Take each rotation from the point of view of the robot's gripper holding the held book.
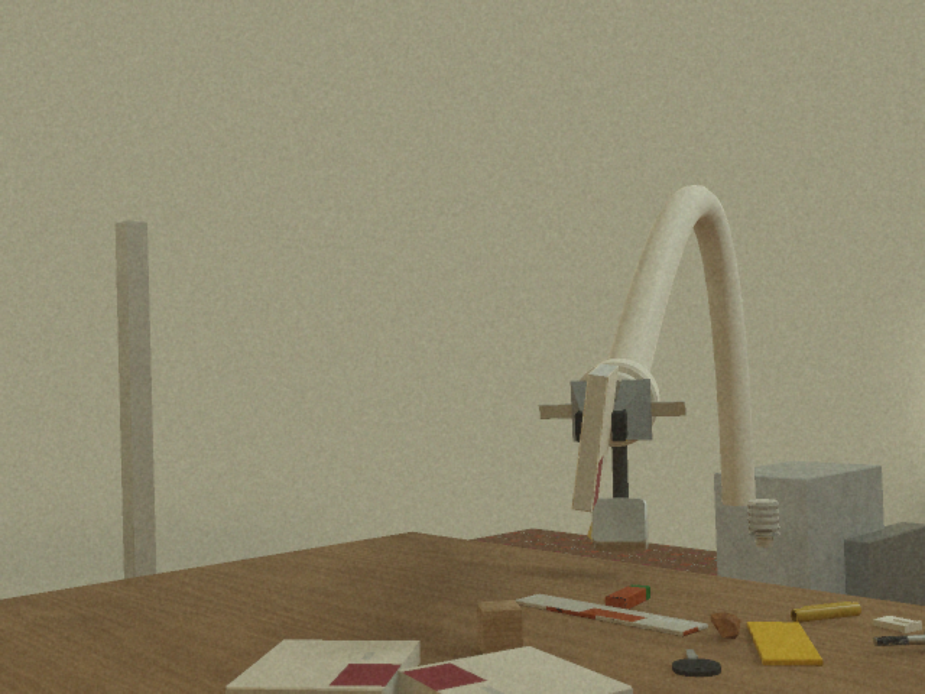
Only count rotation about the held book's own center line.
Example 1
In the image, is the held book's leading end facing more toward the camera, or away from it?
Toward

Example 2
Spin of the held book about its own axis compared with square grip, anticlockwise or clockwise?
Anticlockwise
